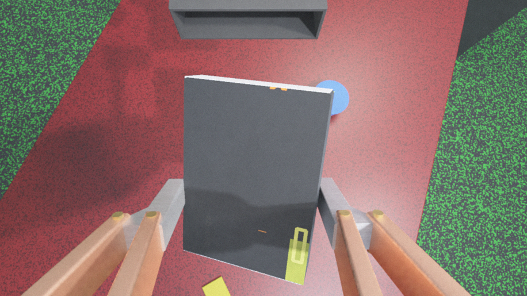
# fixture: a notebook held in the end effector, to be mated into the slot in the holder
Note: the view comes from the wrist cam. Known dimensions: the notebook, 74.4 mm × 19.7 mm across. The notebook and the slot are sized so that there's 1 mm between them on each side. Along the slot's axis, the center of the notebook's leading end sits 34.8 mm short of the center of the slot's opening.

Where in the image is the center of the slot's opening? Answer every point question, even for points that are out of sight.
[249, 25]

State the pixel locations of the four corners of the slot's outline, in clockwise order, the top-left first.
[172, 11], [323, 11], [315, 37], [183, 38]

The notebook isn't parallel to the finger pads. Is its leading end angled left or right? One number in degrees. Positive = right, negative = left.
+5

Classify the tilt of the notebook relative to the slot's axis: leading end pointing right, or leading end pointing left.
Right

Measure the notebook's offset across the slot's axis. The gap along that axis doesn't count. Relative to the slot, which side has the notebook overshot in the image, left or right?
Right

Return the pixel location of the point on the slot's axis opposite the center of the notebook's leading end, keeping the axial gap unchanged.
[248, 83]

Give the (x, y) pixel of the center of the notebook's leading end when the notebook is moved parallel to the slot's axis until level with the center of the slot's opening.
[258, 25]

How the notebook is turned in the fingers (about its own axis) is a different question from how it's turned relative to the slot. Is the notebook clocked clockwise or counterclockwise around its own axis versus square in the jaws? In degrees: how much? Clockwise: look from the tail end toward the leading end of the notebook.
Counterclockwise, 18 deg

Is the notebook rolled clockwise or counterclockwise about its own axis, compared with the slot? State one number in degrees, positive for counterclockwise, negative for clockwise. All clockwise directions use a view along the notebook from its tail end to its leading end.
+17

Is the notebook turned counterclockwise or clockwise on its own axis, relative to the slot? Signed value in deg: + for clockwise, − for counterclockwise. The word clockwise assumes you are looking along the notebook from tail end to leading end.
-17

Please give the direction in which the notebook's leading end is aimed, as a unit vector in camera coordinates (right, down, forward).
[0.08, -0.96, -0.28]

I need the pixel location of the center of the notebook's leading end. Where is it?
[258, 82]

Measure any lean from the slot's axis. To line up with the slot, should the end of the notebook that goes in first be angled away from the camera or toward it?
away
